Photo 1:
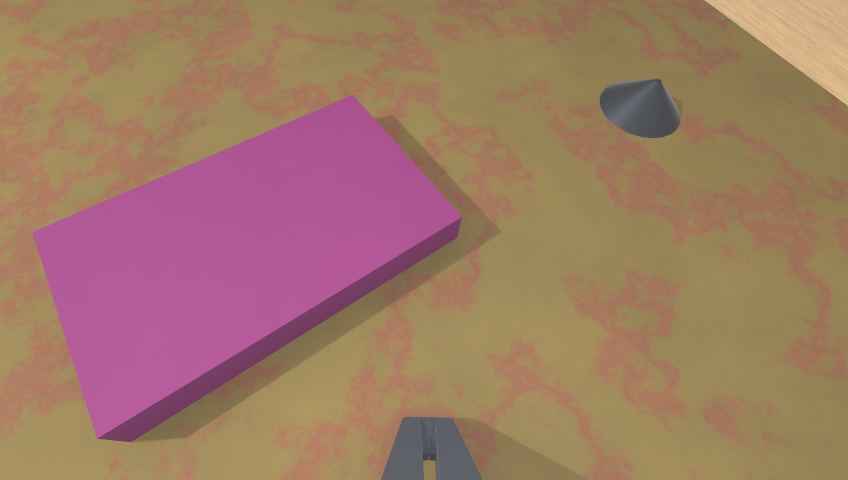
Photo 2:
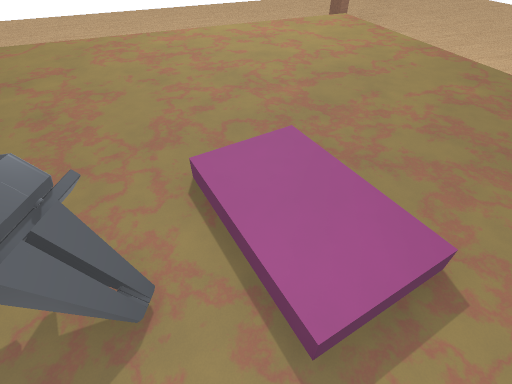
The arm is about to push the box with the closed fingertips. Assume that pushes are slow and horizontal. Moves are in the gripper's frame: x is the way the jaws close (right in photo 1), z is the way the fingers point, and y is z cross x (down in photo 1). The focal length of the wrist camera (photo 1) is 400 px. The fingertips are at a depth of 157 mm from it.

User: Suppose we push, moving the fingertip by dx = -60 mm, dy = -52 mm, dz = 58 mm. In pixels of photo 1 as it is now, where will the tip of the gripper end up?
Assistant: (304, 241)

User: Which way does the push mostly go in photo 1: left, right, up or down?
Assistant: up

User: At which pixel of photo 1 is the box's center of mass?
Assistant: (263, 235)

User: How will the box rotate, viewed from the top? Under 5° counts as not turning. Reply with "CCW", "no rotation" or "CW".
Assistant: CCW
